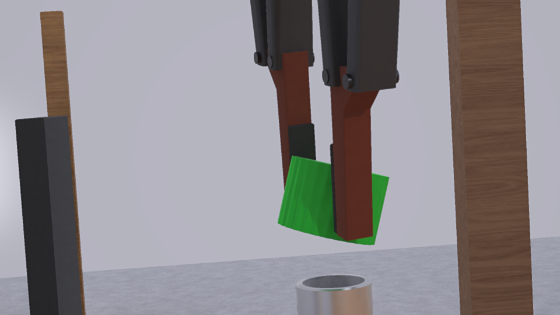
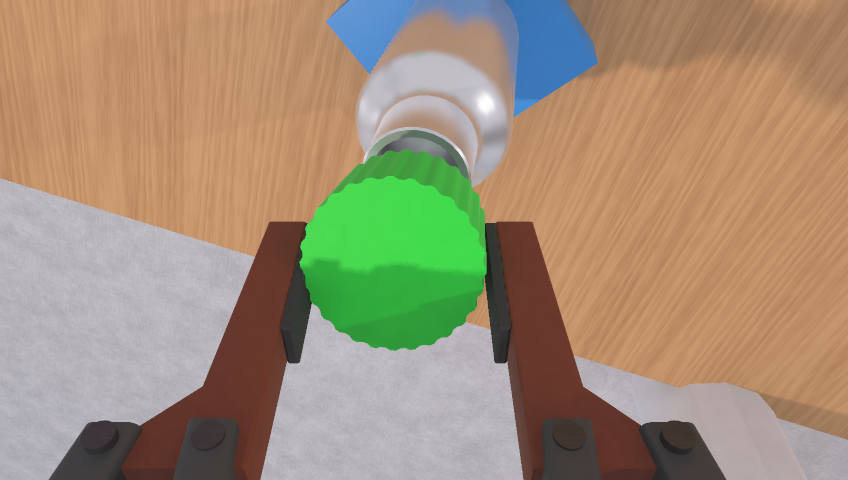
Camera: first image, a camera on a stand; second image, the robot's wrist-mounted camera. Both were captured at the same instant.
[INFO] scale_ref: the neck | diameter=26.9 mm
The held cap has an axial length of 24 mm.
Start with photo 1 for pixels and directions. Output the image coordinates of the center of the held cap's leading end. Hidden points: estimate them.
[325, 233]
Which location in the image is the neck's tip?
[333, 281]
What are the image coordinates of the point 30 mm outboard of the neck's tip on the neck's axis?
[328, 196]
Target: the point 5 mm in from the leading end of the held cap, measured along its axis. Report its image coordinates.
[328, 219]
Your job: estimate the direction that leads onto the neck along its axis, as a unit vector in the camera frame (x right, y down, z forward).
[0.06, 1.00, 0.06]
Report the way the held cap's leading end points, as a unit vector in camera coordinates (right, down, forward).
[-0.21, 0.98, 0.02]
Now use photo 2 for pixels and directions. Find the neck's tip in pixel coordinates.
[415, 179]
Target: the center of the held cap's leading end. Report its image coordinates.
[407, 226]
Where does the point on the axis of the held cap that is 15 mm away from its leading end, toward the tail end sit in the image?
[398, 250]
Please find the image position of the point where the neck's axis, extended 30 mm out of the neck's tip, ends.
[392, 252]
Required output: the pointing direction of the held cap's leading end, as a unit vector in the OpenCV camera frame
[0.09, -0.33, 0.94]
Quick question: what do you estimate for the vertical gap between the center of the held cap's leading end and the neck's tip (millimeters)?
17
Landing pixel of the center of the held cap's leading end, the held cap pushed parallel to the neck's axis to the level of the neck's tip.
[419, 187]
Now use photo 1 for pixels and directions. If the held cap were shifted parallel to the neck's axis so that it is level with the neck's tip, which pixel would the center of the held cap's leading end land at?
[328, 282]
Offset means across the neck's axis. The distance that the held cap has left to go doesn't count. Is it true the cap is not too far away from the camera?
Yes
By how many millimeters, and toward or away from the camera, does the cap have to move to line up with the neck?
2 mm away from the camera.
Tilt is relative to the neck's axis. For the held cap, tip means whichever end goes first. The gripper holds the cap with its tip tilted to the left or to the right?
The tip is tilted to the left.
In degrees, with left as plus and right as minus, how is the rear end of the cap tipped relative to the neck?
-16°
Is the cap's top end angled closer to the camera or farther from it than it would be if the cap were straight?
It's angled farther from the camera.
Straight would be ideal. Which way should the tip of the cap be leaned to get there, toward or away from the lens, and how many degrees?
Away from the lens, 4°
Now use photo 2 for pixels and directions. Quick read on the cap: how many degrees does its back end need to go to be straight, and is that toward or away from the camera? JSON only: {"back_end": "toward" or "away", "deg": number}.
{"back_end": "away", "deg": 16}
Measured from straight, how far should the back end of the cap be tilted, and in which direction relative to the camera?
16°, away from the camera
